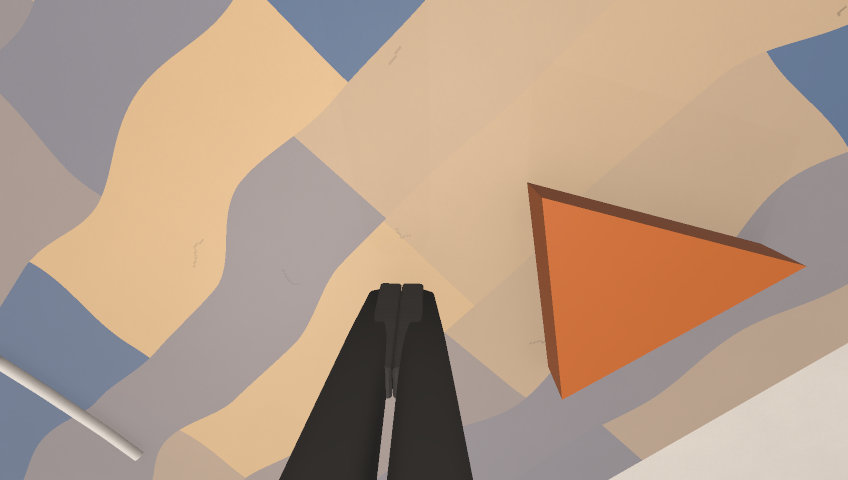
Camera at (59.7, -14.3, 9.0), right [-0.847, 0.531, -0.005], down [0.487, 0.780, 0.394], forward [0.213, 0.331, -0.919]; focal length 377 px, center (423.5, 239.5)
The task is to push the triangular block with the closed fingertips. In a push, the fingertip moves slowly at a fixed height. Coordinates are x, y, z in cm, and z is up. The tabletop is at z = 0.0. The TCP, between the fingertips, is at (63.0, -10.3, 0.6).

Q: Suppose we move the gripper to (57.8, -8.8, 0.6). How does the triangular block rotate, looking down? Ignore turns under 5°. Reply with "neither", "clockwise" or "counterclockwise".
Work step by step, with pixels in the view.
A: The push goes from (402, 295) to (616, 242).
In the view, it goes mostly right.
The center of mass is at (621, 283).
The push's line passes above the center of mass.
Pushing right, above the center of mass, turns it clockwise.
Answer: clockwise

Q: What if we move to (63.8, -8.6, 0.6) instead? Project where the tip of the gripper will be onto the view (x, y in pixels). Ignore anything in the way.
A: (411, 353)

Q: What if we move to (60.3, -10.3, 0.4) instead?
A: (491, 242)
